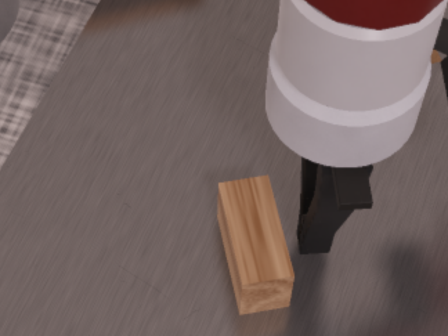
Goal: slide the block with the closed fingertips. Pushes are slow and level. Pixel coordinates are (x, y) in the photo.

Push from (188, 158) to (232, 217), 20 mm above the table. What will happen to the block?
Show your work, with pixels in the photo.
In the photo, it goes mostly down.
The center of mass is at (253, 244).
The push's line passes through the center of mass.
Pushing down, through the center of mass, slides it with almost no turn.
Answer: It slides along with almost no turn.
